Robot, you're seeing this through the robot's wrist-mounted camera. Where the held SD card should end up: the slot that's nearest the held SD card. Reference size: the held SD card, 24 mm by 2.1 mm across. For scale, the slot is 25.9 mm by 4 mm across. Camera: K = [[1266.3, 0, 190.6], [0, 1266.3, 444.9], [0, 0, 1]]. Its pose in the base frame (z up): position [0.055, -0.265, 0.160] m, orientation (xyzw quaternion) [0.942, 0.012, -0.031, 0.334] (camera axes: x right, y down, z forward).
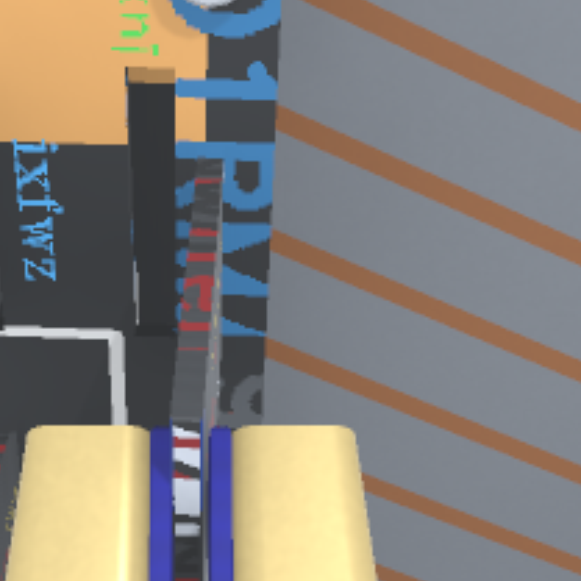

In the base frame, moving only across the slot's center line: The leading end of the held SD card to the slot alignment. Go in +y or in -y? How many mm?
6 mm +y

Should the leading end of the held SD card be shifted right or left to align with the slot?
Left

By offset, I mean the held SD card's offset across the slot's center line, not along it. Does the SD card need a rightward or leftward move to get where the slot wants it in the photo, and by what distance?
Leftward, 6 mm

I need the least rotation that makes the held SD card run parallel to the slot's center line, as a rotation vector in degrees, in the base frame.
[-4, 0, 0]

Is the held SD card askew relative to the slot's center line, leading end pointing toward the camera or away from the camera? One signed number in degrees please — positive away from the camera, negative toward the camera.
-4

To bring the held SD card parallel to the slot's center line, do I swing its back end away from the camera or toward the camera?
Toward

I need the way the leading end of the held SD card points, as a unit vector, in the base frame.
[-0.01, 0.08, -1.00]

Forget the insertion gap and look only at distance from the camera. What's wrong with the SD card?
Too far from the camera.

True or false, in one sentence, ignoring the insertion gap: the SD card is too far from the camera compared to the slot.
True, it is too far from the camera.

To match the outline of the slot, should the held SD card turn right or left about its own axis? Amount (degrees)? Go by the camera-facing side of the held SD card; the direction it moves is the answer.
0°
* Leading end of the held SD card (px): [209, 276]
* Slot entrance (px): [152, 212]
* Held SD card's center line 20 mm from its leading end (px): [197, 430]
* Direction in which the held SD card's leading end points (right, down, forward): [0.06, -0.69, 0.72]
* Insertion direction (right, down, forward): [0.07, -0.63, 0.77]
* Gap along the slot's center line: 1 mm
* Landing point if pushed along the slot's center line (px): [210, 270]
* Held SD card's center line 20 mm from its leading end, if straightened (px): [195, 414]
